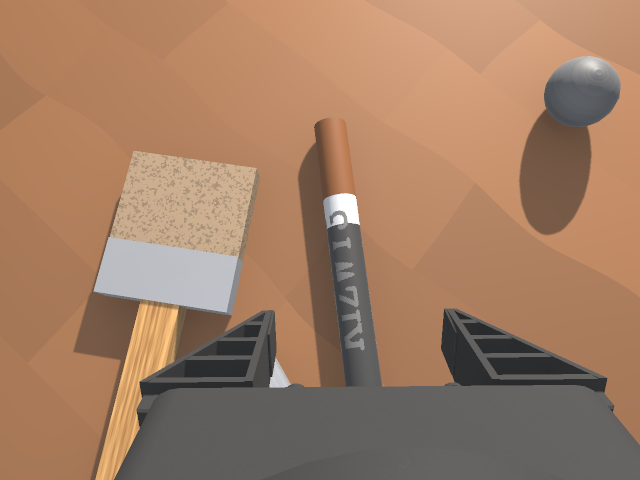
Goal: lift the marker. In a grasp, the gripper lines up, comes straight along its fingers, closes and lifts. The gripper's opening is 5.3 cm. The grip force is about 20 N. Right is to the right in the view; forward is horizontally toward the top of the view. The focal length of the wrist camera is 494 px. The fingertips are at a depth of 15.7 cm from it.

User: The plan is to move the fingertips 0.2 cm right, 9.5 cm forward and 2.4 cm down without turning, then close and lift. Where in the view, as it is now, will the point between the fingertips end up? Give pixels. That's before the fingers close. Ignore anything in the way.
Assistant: [355, 104]

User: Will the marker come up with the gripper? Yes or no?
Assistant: No
